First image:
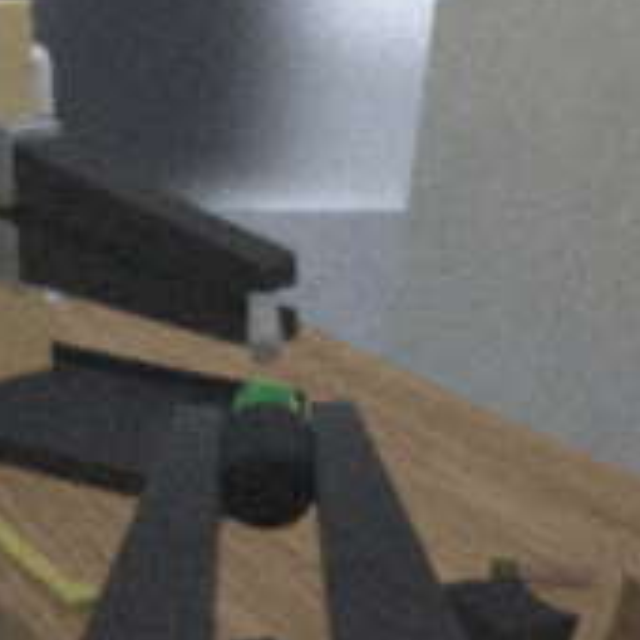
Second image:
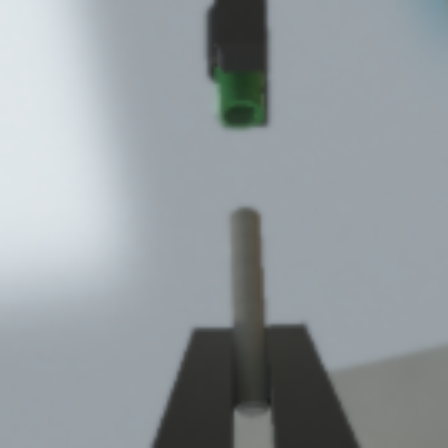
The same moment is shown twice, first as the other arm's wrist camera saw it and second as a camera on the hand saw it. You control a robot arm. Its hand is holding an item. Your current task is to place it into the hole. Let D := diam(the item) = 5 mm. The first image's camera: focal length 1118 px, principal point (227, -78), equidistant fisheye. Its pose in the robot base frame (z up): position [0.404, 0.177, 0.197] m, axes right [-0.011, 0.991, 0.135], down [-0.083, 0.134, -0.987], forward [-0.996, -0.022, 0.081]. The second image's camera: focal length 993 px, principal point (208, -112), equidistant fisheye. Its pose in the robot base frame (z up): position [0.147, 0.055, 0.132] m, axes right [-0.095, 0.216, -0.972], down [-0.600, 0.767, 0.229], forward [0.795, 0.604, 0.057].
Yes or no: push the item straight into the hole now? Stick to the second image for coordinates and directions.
Yes. It's lined up and straight, so push it straight in.
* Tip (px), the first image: (264, 352)
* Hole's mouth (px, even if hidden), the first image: (266, 406)
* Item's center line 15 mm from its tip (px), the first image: (263, 318)
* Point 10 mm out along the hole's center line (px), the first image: (265, 378)
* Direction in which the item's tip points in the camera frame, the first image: [-0.02, 0.00, -1.00]
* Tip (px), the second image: (244, 213)
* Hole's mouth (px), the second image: (240, 115)
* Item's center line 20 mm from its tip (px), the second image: (249, 323)
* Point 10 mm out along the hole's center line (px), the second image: (242, 162)
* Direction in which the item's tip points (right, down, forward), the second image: [-0.01, -0.62, 0.79]
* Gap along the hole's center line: 20.2 mm
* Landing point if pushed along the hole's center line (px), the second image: (240, 115)
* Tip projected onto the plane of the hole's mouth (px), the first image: (266, 406)
